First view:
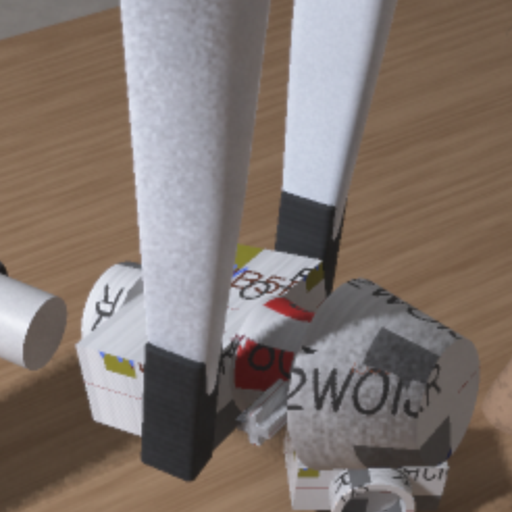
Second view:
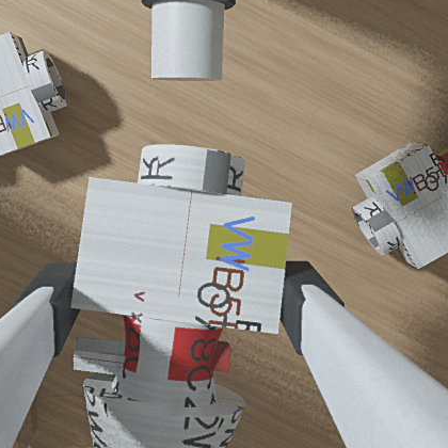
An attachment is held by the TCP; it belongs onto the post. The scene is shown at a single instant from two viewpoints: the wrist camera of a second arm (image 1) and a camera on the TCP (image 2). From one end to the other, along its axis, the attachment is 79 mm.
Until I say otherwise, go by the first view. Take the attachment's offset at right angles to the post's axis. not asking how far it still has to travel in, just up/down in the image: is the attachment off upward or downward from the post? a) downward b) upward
b
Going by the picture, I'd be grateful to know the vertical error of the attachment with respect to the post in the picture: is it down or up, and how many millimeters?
Up, 9.6 mm
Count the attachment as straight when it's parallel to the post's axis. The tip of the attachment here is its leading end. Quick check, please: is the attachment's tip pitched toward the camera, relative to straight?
No
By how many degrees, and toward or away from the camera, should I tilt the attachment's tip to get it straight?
13.9 degrees, toward the camera.
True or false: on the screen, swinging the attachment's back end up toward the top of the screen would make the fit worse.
True
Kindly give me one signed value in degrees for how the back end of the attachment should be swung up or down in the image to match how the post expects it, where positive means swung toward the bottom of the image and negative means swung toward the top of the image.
+5.4°
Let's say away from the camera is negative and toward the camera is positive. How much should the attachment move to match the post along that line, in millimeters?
-6.7 mm
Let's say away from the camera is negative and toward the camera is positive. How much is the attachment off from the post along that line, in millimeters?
+6.7 mm
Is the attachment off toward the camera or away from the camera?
toward the camera
